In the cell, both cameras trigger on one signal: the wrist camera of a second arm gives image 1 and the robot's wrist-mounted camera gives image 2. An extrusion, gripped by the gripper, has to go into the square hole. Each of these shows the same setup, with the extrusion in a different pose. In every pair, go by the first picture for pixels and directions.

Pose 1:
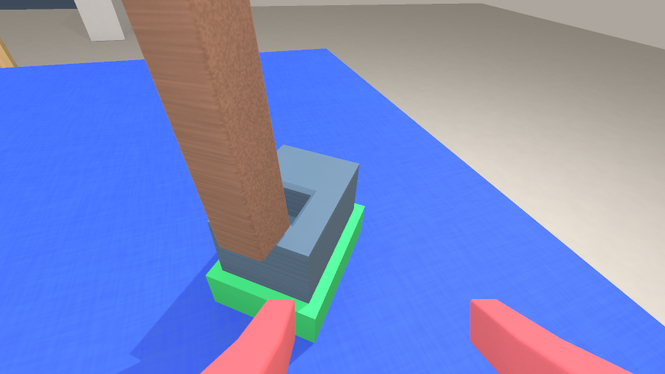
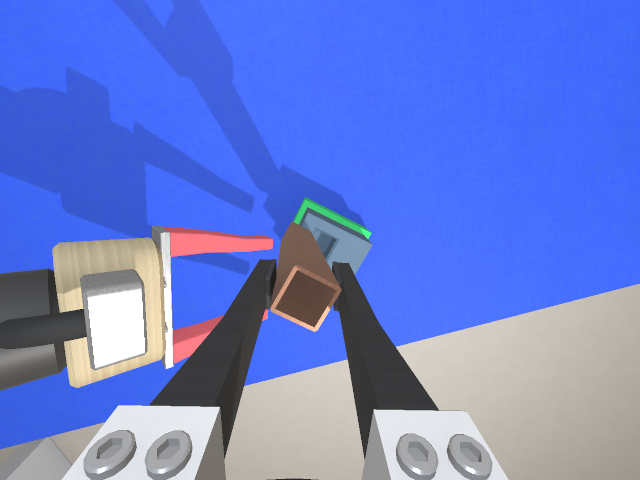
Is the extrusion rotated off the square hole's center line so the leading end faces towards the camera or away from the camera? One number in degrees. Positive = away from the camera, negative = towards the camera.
-4

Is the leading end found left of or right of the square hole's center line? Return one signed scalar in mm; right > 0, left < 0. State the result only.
-12

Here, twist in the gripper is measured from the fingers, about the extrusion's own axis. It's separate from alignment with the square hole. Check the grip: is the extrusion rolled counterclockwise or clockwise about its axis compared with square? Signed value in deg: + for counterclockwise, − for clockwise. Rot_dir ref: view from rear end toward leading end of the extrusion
-27

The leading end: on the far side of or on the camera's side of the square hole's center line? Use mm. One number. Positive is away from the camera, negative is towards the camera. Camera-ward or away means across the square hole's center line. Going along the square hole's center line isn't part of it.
-21

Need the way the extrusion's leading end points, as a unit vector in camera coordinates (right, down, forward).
[0.04, 0.80, 0.60]

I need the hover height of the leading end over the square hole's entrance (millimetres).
2 mm

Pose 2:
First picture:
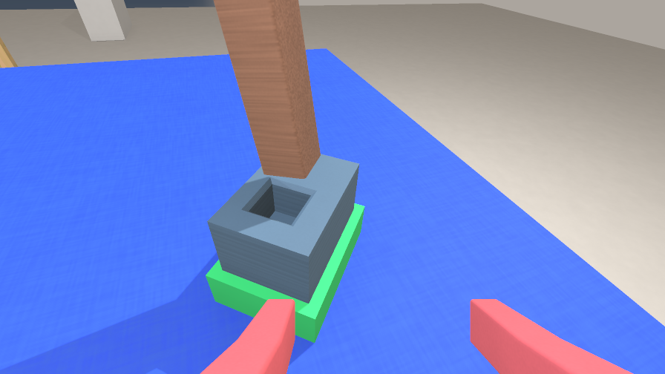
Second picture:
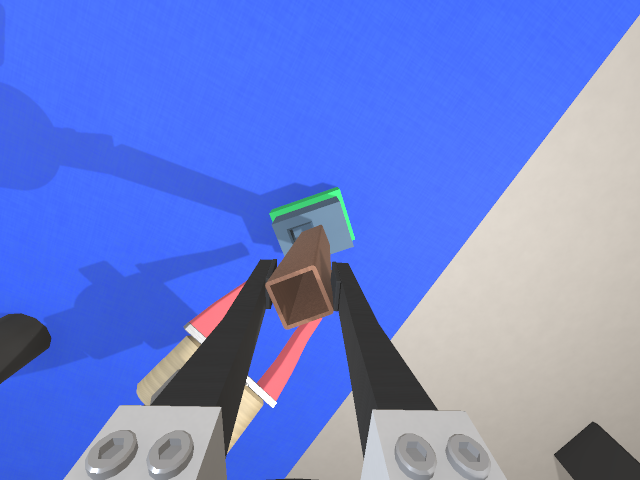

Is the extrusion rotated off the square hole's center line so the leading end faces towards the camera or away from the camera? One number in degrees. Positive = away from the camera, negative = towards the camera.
-4

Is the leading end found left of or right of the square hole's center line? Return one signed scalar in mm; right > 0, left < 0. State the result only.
6

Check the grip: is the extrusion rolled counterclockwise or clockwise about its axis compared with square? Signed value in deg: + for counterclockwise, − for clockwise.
25

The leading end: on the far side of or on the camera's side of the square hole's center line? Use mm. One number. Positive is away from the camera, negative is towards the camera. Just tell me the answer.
9

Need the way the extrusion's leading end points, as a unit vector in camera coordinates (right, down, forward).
[0.10, 0.79, 0.60]

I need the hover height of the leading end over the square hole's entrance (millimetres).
13 mm

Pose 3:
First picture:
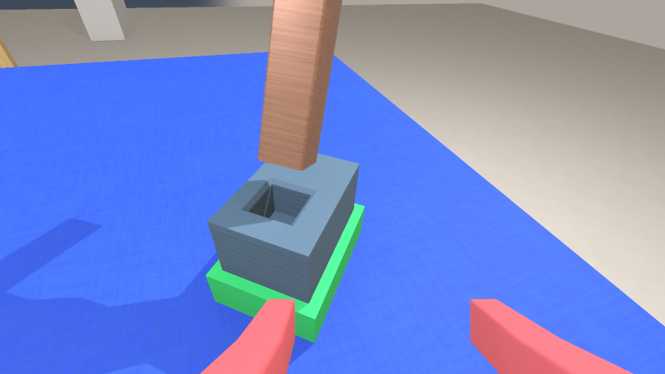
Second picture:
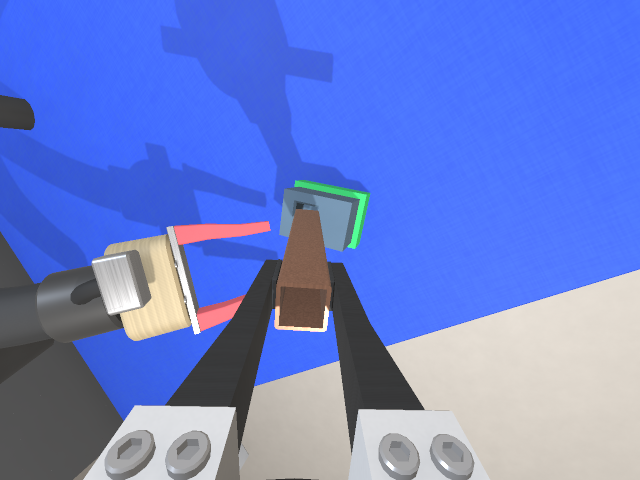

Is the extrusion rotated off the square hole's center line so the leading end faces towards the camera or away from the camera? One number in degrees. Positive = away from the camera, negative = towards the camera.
-20

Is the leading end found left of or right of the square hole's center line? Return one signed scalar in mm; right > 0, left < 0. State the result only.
5

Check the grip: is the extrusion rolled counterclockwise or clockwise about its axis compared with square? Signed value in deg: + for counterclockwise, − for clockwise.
-2

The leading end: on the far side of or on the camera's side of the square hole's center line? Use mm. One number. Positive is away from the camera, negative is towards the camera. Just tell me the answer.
7

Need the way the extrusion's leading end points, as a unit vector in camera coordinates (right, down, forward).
[-0.17, 0.93, 0.31]

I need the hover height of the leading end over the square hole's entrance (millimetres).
16 mm

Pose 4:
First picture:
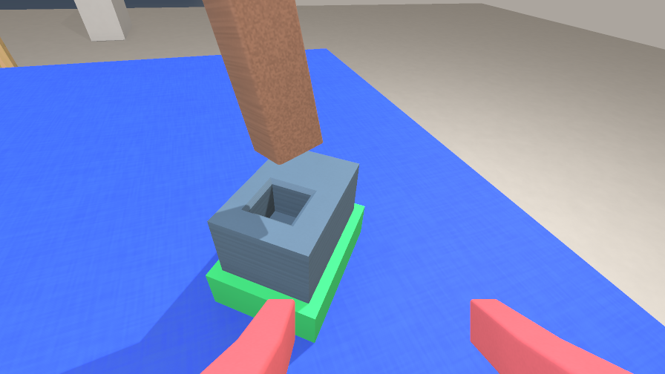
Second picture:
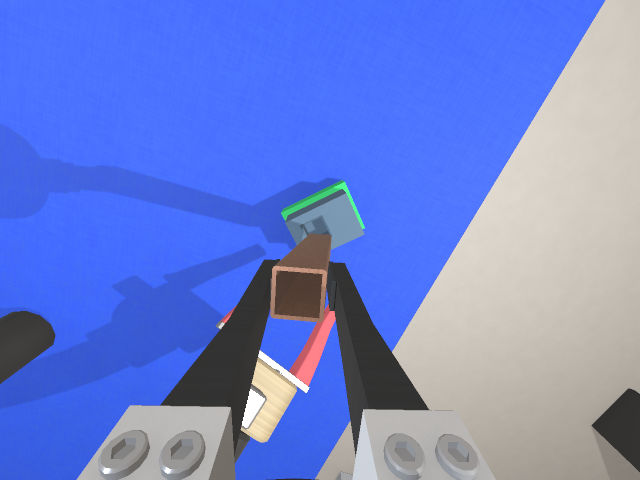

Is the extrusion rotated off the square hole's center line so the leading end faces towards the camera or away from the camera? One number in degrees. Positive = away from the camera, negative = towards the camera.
-6

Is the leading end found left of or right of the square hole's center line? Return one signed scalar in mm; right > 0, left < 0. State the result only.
4

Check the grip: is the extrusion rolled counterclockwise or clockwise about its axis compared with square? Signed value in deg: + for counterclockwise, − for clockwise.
-1

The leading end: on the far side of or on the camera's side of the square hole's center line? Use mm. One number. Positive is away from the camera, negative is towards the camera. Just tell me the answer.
-3

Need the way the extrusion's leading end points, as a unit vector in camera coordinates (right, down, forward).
[0.16, 0.81, 0.57]

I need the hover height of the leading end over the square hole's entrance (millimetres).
29 mm
